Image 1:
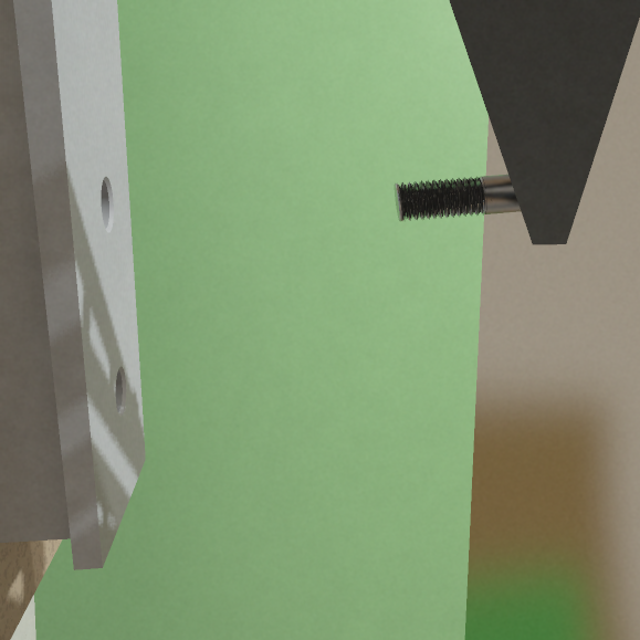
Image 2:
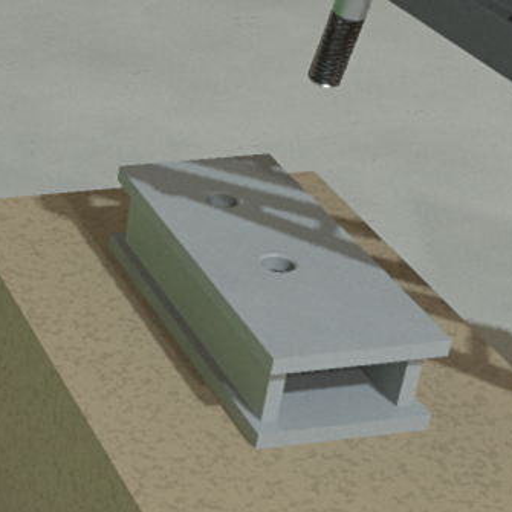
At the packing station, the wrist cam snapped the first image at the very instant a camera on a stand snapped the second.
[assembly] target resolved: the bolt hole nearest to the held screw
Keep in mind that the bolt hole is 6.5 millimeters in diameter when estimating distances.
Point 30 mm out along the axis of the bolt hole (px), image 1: x=339, y=226
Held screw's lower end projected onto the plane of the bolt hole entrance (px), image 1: x=106, y=171
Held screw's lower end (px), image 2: x=323, y=79
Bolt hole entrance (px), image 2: x=278, y=262
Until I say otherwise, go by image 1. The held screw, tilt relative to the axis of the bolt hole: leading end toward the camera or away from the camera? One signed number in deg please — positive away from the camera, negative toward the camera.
+5
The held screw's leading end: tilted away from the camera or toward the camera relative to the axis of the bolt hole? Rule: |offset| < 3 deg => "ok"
Away
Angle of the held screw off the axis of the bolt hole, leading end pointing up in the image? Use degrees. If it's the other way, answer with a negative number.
-10
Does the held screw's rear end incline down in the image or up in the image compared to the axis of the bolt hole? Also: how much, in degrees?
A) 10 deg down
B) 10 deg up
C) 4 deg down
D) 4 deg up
B
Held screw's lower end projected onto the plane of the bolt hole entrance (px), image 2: x=284, y=274
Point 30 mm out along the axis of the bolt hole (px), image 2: x=307, y=114
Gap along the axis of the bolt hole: 38.4 mm
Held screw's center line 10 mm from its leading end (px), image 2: x=342, y=28
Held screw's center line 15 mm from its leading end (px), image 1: x=492, y=194
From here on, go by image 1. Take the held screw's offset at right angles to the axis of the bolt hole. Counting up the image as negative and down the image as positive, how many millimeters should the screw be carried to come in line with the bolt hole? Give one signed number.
+4.3 mm
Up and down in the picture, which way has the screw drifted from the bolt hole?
Up
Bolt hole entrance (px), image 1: x=107, y=204
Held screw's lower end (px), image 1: x=396, y=202
